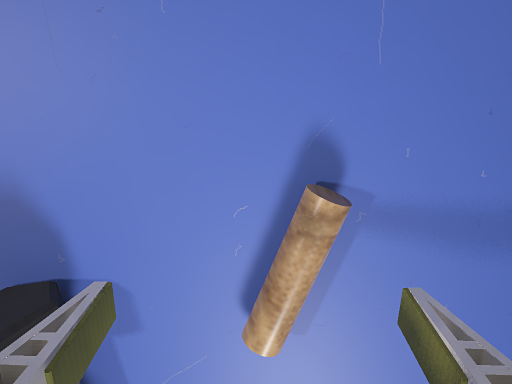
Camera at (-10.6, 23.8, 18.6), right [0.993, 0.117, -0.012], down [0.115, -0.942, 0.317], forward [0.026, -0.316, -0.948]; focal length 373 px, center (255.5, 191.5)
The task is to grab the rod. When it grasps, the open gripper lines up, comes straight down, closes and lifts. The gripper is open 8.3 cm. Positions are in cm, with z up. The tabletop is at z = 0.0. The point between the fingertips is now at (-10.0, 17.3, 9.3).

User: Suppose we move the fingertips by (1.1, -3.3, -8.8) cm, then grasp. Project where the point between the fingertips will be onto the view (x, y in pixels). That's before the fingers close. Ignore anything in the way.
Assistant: (270, 260)

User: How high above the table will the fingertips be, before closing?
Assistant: 0.6 cm

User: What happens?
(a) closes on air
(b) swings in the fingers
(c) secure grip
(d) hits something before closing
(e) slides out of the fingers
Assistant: c
